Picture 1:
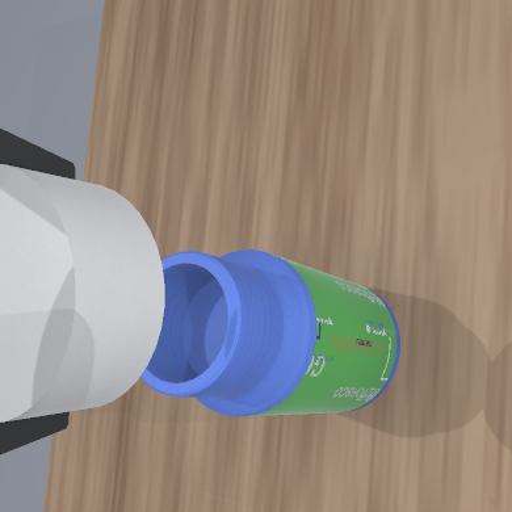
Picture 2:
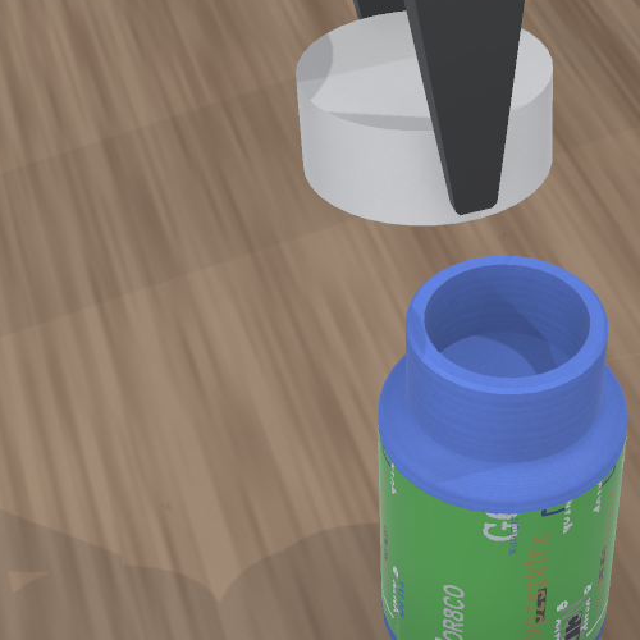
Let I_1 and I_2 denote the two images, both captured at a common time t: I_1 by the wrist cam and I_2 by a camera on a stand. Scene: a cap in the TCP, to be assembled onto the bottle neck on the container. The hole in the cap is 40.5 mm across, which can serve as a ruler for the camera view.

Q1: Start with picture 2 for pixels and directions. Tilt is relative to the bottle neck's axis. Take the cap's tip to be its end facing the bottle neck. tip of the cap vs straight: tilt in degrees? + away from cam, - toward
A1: -7°
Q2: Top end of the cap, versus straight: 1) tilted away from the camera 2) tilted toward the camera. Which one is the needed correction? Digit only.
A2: 2
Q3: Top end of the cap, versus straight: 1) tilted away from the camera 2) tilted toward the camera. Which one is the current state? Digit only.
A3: 1
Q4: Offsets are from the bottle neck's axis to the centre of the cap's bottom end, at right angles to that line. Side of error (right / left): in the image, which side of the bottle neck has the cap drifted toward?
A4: Left
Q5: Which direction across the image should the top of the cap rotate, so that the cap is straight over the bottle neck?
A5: Right
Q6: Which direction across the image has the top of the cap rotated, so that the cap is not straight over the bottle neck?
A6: Left
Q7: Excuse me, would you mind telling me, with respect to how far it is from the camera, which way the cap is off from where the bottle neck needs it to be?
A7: Too near the camera
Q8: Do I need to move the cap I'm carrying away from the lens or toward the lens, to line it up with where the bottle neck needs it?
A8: I need to move it away from the lens.
